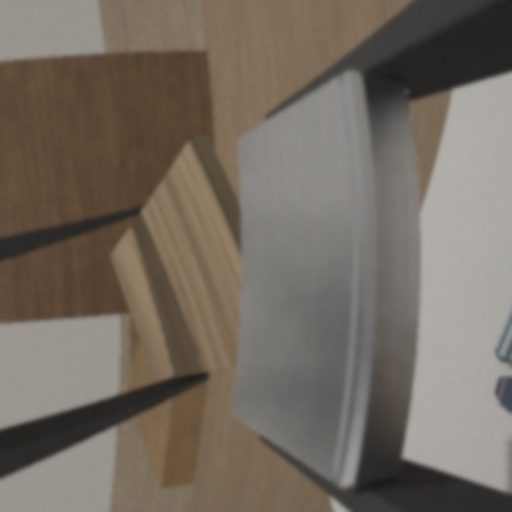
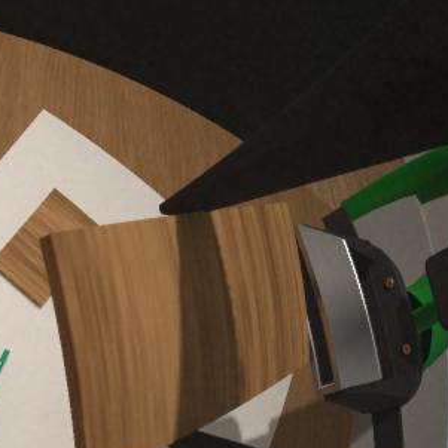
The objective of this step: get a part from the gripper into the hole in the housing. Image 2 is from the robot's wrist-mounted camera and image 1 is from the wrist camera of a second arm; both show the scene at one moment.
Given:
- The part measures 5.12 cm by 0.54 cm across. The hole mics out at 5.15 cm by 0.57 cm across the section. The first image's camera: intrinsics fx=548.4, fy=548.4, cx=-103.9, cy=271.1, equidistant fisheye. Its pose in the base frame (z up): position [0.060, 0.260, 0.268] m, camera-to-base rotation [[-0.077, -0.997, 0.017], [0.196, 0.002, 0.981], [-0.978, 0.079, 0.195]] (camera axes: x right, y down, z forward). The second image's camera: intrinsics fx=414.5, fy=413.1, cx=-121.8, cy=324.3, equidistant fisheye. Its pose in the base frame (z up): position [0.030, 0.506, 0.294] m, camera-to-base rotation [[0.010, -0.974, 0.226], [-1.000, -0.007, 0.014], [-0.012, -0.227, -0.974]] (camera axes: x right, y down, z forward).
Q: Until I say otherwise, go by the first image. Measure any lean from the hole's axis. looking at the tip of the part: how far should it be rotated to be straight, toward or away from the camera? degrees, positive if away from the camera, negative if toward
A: -2°
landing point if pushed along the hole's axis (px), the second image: [307, 284]
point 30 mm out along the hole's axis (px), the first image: [213, 276]
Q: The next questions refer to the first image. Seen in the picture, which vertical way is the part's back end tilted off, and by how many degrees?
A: Down, 14°
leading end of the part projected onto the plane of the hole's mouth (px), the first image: [259, 239]
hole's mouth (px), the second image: [310, 307]
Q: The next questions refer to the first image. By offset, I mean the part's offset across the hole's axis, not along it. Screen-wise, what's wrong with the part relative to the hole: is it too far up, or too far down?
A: It's too far up on the screen.
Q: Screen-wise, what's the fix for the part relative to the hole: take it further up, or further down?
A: Take it further down on the screen.
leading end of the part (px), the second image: [296, 282]
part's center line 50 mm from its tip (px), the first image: [177, 289]
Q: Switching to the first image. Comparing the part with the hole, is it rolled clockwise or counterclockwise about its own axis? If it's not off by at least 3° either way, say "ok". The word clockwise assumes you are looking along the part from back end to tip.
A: clockwise
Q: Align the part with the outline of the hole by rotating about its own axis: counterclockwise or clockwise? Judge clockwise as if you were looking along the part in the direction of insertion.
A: counterclockwise
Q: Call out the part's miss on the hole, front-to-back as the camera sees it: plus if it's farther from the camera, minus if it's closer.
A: -0.8 mm
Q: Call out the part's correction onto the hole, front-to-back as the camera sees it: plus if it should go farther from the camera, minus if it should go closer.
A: +0.8 mm
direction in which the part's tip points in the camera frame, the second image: [0.97, -0.21, 0.07]
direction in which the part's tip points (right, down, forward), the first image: [-0.18, -0.24, -0.96]
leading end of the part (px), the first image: [245, 241]
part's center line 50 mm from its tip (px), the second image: [216, 313]
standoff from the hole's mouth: 7.5 mm
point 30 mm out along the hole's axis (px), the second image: [264, 304]
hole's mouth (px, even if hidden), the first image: [265, 277]
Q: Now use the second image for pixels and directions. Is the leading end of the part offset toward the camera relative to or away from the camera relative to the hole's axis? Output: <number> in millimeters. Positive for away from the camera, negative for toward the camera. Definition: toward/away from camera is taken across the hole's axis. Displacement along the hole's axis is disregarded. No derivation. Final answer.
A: 2.1
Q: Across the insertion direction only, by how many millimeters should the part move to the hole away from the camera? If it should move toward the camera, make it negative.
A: -2.1 mm
